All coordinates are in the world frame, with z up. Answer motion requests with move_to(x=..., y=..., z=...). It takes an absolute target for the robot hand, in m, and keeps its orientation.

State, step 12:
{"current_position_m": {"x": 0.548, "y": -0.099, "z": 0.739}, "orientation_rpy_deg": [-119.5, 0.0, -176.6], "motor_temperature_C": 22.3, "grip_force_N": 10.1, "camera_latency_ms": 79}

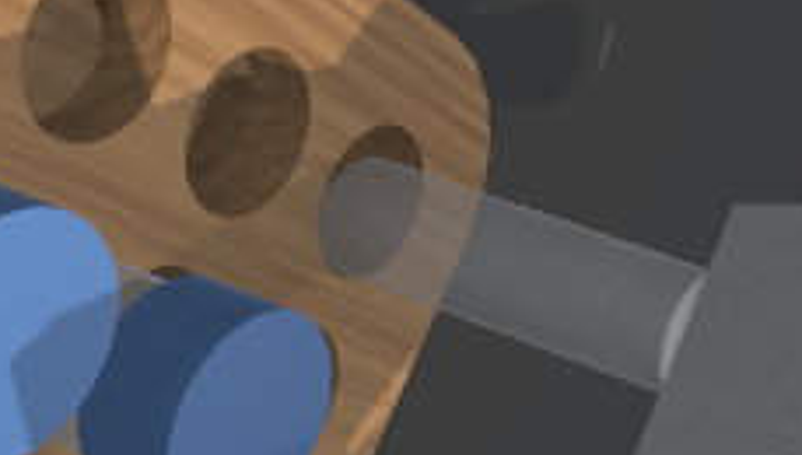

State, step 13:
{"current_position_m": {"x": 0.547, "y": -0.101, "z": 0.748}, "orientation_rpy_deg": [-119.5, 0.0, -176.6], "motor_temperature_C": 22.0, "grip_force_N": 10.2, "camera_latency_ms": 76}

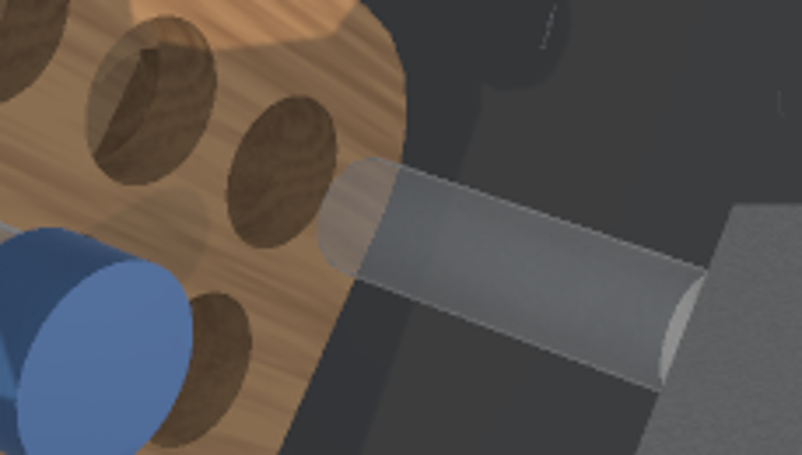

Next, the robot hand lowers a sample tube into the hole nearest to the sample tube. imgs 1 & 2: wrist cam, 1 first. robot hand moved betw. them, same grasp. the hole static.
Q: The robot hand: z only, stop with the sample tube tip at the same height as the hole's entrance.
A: move_to(x=0.547, y=-0.101, z=0.738)
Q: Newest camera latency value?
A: 76 ms
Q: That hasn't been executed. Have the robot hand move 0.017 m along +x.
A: move_to(x=0.564, y=-0.101, z=0.748)
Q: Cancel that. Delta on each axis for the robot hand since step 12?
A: {"x": -0.001, "y": -0.002, "z": 0.009}
